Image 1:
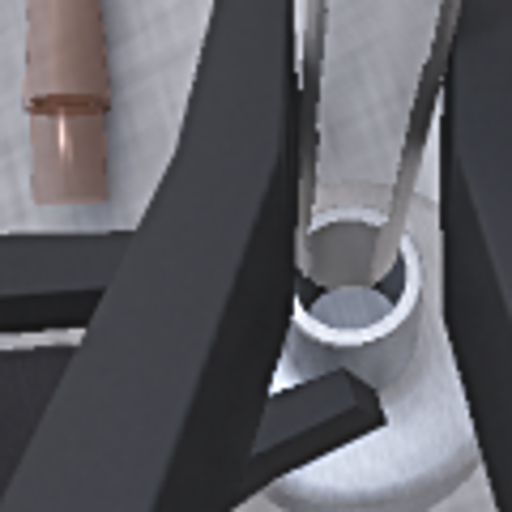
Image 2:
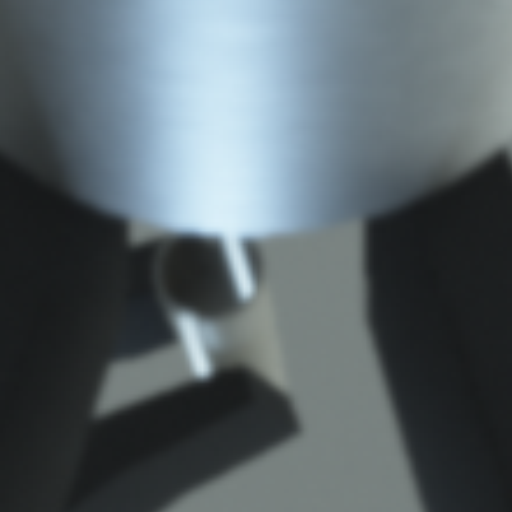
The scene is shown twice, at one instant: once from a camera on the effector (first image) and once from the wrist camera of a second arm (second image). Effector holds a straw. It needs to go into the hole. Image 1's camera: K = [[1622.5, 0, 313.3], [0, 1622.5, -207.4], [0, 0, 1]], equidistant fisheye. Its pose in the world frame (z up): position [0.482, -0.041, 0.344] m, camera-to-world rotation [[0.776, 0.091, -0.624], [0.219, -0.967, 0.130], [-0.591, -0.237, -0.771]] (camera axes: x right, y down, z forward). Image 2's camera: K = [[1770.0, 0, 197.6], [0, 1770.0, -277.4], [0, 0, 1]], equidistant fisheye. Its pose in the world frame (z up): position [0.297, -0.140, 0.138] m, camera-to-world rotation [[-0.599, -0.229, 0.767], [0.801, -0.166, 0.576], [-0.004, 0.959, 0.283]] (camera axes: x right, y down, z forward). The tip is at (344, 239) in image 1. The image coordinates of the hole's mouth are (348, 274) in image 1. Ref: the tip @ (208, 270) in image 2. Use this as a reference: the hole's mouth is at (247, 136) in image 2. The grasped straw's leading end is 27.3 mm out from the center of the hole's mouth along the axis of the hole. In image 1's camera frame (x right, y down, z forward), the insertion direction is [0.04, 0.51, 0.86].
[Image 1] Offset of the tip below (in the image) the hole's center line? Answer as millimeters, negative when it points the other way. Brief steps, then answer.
Tip at (344, 239), hole at (348, 274)
Gap along the axis ≈ 27.3 mm
Pushed straight in, it lands at (349, 307)
Its miss has a component of 33.0 px toward the bottom of the picture
Scale that way ≈ 9.26 px/mm
Offset = 33.0 / 9.26 = 3.6 mm
So: 3.6
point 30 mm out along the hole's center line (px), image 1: (342, 192)
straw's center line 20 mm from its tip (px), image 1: (359, 151)
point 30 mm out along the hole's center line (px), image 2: (247, 269)
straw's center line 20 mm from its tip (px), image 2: (223, 318)
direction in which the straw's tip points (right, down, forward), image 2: [-0.08, -0.52, -0.85]
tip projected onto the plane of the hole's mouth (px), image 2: (201, 148)
